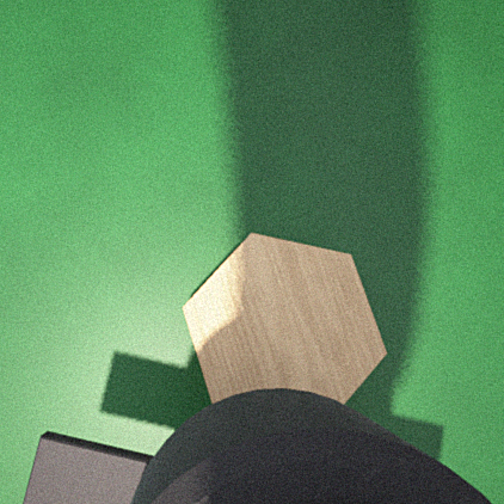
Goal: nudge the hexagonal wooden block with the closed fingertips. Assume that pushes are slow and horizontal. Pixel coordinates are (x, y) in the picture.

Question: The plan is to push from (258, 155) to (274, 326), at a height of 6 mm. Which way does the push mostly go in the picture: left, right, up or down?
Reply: down

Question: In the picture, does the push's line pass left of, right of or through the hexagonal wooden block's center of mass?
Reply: Through it

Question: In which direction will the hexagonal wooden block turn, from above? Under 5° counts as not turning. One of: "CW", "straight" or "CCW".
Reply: straight
